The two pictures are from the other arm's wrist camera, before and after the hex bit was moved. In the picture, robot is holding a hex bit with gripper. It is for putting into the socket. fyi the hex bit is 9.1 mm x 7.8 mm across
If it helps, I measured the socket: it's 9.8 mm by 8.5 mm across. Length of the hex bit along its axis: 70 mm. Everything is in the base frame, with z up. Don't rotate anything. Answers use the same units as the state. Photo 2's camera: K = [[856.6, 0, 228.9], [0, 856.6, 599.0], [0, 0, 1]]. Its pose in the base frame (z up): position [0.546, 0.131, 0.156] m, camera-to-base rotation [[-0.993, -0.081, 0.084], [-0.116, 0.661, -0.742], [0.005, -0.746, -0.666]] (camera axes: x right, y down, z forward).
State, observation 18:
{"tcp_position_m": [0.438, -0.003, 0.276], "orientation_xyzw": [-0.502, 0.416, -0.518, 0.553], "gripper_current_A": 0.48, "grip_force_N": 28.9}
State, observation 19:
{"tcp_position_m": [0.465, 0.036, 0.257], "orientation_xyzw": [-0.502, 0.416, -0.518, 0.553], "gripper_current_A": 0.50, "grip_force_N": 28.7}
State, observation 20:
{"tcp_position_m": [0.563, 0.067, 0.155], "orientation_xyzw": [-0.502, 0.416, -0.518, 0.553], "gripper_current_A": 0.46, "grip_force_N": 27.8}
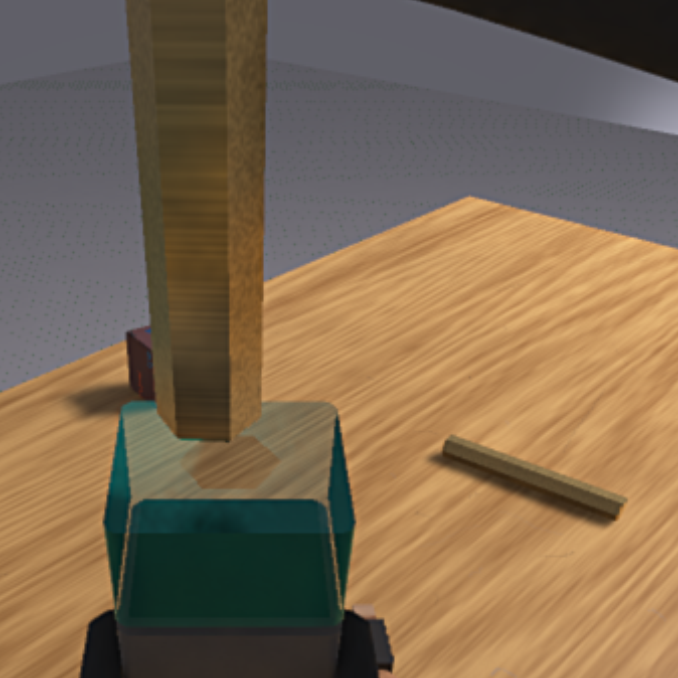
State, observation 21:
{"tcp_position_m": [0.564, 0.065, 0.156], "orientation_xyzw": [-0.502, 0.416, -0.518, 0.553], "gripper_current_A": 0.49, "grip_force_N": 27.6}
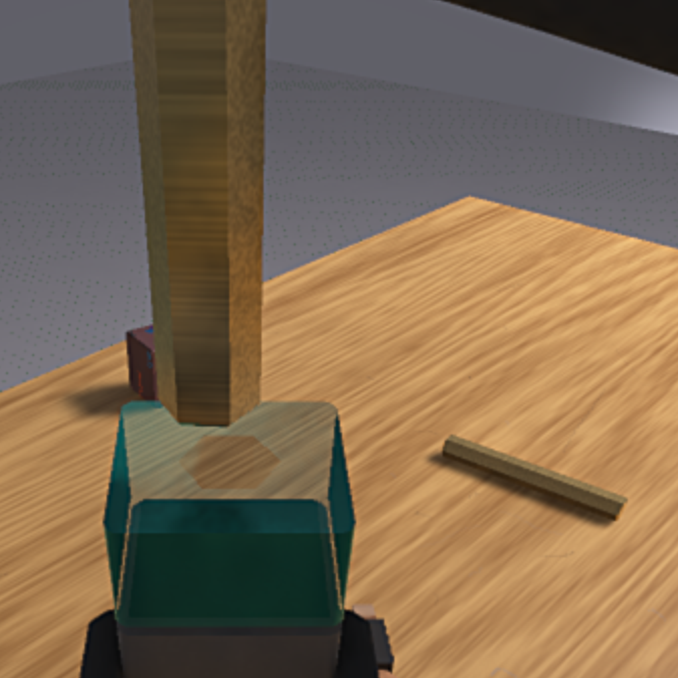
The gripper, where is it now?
[0.564, 0.065, 0.156]
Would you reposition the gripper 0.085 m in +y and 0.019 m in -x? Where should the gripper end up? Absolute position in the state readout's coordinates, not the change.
[0.545, 0.150, 0.156]
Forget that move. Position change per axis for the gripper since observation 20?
[0.001, -0.002, 0.001]
